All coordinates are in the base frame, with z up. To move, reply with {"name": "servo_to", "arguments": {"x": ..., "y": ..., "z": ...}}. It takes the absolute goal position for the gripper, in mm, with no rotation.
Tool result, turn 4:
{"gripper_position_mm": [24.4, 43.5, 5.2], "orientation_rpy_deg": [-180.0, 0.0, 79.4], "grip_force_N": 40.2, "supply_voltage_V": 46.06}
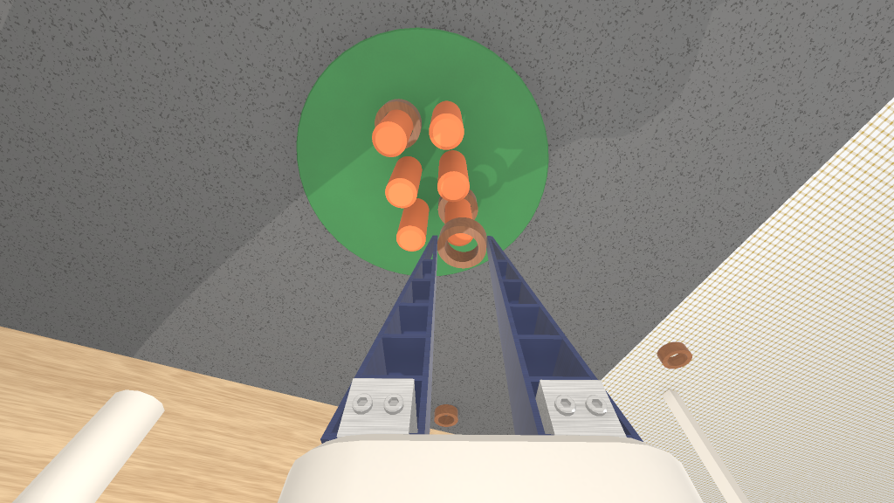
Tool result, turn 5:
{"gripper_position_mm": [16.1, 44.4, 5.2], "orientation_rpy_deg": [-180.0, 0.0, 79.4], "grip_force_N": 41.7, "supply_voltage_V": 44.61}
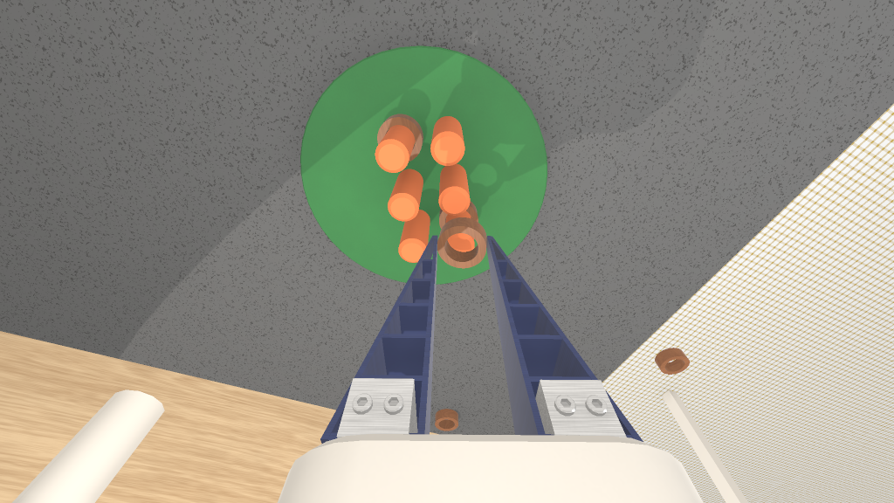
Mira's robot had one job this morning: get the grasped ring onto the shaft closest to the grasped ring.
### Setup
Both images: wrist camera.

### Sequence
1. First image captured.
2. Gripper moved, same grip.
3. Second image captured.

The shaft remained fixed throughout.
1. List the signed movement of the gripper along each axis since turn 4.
[-8.3, 0.9, 0.0]
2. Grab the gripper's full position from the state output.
[16.1, 44.4, 5.2]
